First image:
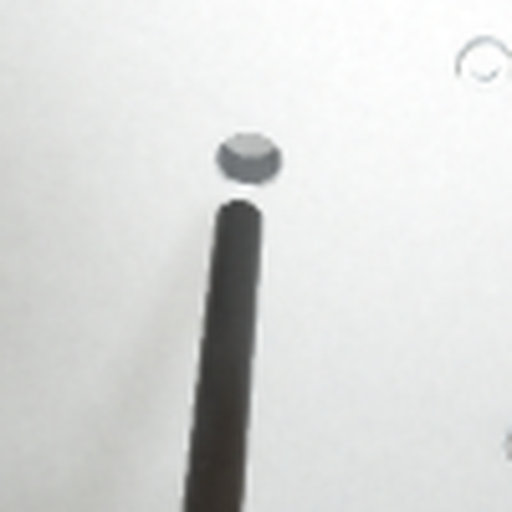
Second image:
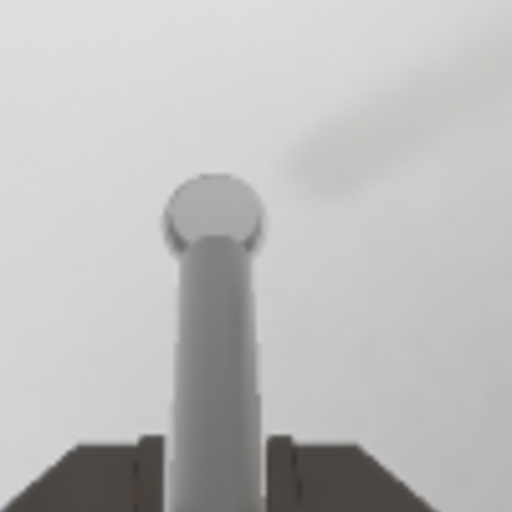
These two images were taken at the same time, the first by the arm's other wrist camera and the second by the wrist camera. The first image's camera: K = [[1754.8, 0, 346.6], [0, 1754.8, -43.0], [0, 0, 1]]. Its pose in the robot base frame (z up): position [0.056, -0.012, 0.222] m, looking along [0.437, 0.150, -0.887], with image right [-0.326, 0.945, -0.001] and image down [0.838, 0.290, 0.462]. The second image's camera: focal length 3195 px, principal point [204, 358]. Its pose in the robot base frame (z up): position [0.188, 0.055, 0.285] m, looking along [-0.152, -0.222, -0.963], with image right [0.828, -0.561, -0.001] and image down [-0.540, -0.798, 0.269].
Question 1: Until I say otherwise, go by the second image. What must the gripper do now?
Shift the gripped item 0.6 mm toward the top of the picture. Then slide it straight in.
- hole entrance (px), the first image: [248, 161]
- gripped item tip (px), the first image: [239, 220]
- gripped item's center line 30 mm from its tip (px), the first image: [220, 428]
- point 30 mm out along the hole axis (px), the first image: [232, 348]
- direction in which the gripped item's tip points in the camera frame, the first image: [0.00, -0.46, 0.89]
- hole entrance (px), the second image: [215, 224]
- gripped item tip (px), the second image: [216, 270]
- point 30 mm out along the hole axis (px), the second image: [216, 336]
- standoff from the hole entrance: 11.0 mm
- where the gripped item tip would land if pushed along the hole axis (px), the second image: [215, 232]
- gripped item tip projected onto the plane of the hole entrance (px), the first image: [245, 158]
